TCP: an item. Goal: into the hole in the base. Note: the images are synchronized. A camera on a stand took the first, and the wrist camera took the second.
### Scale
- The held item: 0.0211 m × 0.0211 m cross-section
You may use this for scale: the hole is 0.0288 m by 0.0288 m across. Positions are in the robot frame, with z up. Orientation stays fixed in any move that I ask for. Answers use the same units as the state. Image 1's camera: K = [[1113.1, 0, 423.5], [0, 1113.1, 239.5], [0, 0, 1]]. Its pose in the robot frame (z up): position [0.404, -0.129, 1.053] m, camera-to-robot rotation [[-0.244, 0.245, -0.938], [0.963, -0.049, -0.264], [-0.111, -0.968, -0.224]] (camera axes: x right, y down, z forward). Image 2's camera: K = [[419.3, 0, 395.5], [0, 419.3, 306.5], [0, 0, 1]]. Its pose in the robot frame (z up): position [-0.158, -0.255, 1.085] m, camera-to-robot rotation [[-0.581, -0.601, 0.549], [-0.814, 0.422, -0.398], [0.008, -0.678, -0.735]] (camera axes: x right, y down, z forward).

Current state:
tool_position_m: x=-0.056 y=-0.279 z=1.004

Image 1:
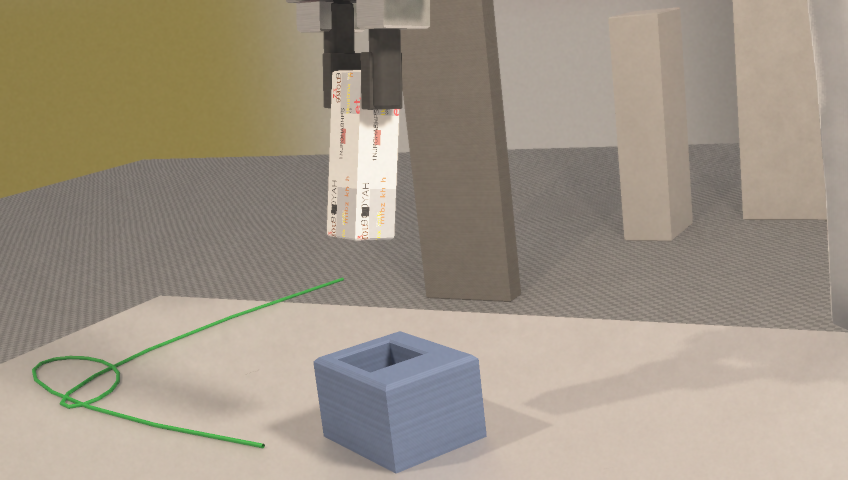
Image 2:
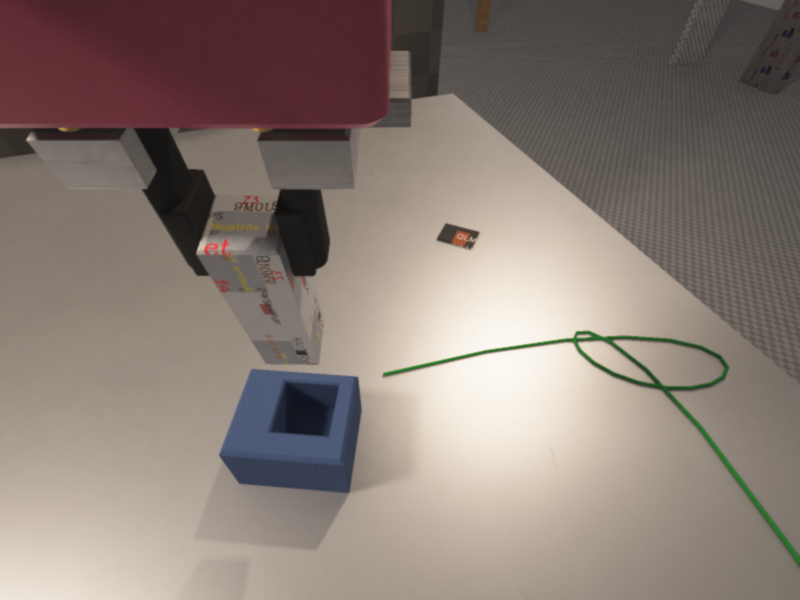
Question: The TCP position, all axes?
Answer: x=-0.056 y=-0.279 z=1.004
